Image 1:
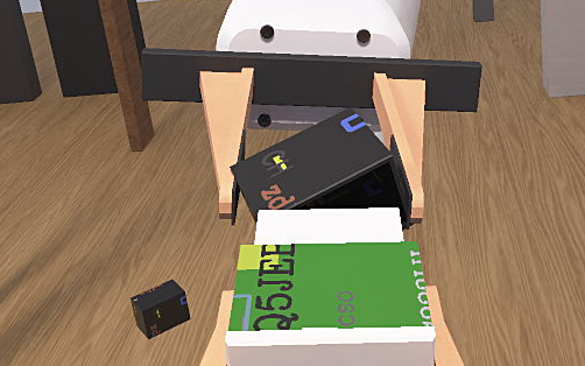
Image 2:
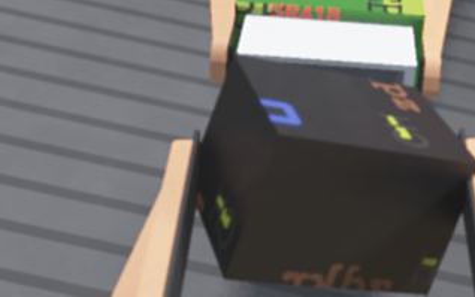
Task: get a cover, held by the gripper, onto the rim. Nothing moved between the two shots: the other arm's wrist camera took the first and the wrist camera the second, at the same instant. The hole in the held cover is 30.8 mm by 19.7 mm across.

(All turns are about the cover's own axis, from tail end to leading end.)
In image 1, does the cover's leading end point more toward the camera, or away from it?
Toward
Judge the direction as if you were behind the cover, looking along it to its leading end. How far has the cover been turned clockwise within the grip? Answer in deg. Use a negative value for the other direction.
21
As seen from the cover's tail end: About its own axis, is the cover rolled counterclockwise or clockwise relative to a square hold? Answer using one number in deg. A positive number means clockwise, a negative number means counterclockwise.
21
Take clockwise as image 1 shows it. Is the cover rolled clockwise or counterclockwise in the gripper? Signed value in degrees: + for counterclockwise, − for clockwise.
21
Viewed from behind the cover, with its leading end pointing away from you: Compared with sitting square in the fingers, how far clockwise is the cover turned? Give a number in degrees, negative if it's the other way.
21
